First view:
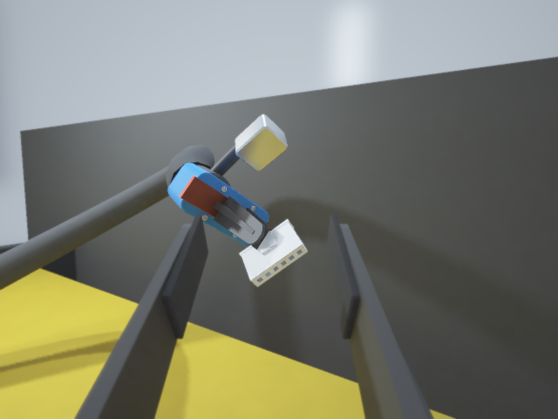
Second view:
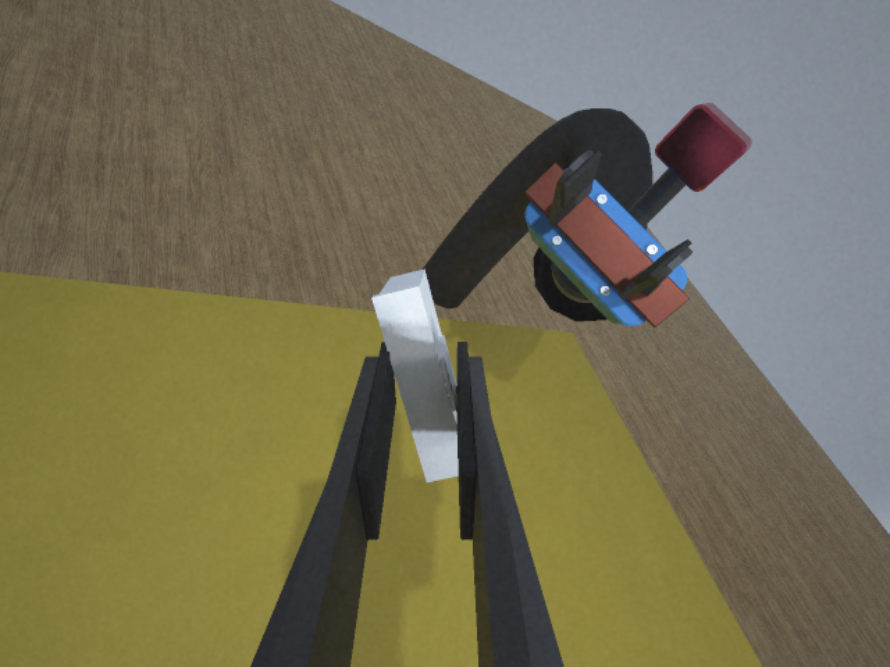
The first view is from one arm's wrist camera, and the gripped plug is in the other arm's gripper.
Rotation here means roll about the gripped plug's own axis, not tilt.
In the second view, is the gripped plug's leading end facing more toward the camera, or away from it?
Away
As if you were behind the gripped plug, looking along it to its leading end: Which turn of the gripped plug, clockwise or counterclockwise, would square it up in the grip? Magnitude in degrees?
Clockwise, 14 deg
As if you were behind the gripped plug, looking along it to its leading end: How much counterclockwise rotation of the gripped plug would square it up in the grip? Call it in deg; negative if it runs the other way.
-14
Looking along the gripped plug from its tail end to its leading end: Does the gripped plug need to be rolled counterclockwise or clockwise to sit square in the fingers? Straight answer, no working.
Clockwise
